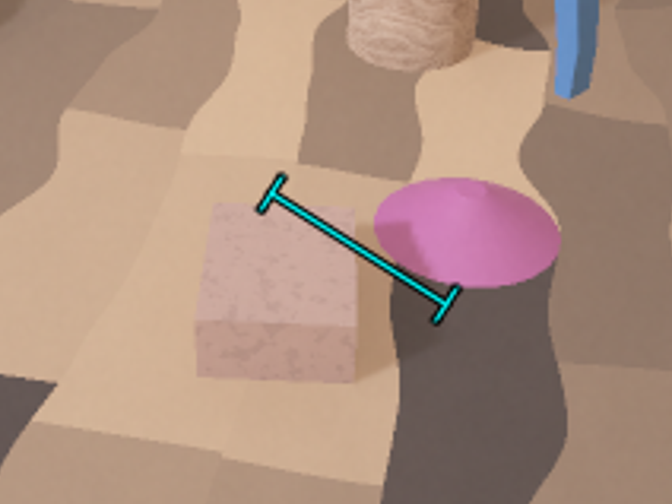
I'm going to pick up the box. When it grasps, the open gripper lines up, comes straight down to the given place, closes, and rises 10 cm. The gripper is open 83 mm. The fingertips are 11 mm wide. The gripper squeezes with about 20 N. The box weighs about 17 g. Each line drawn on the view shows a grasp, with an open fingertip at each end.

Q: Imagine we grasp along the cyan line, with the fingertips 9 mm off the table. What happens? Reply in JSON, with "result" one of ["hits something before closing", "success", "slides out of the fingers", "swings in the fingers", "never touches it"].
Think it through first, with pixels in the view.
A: Open fingertips: (271, 193) and (446, 304)
Way in: clear.
The fingers overlap it by 14 mm from their tips.
They meet a corner or a slope.
That's too steep for friction to hold.
Answer: {"result": "slides out of the fingers"}
